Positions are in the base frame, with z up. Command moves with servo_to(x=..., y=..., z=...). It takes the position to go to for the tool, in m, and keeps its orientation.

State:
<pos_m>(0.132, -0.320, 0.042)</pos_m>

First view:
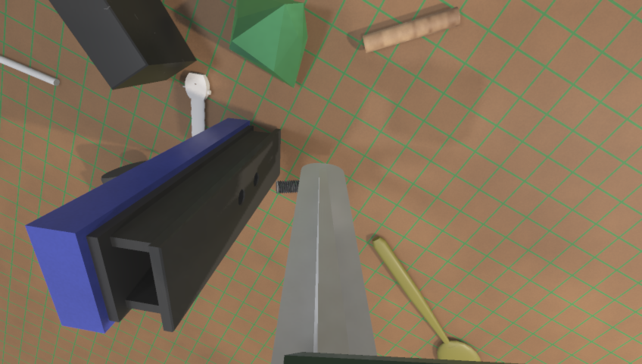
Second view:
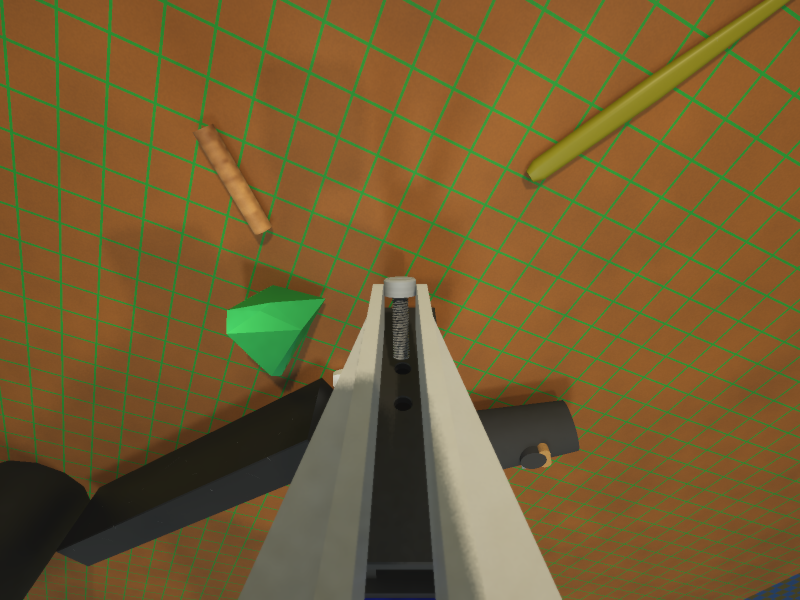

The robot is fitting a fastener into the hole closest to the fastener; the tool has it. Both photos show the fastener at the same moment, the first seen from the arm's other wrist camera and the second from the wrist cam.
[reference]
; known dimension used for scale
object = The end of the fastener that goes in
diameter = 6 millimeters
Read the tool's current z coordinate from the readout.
0.042 m
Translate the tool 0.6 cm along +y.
servo_to(x=0.132, y=-0.314, z=0.042)
